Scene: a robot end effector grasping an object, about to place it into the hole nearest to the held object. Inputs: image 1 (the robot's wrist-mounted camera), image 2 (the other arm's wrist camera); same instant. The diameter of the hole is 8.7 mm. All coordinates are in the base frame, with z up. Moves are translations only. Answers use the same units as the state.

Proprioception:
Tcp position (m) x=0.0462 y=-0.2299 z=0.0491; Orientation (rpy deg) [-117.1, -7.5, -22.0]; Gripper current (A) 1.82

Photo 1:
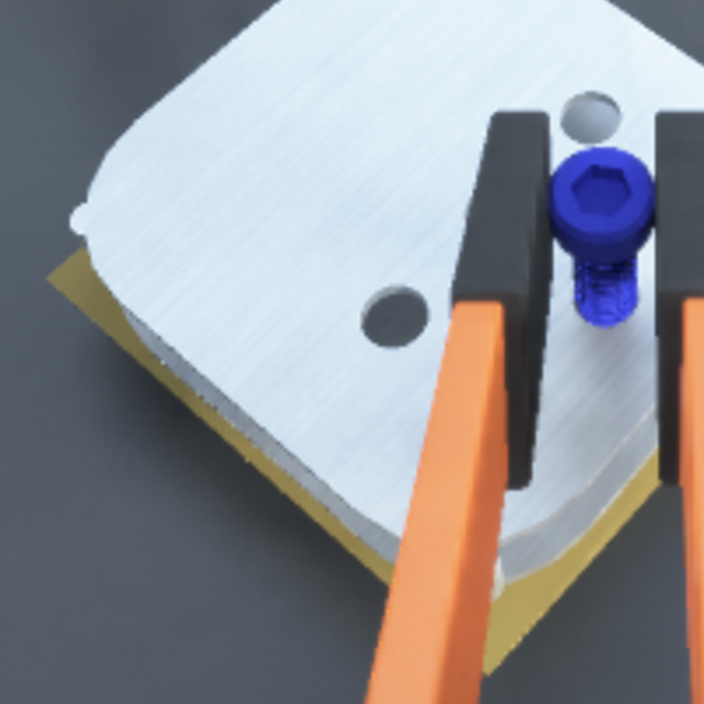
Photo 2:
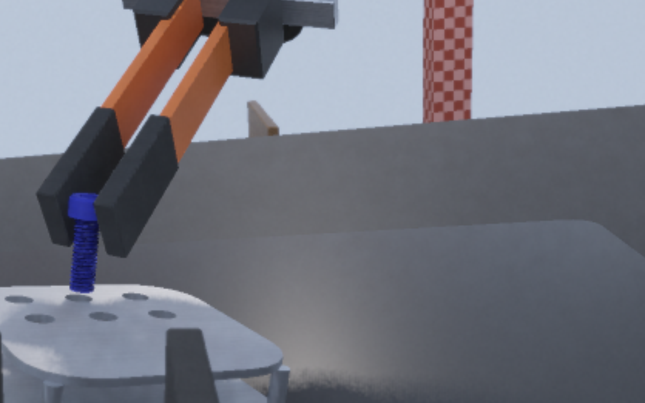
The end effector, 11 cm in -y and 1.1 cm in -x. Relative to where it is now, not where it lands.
x=-0.0110 y=-0.1100 z=0.0000
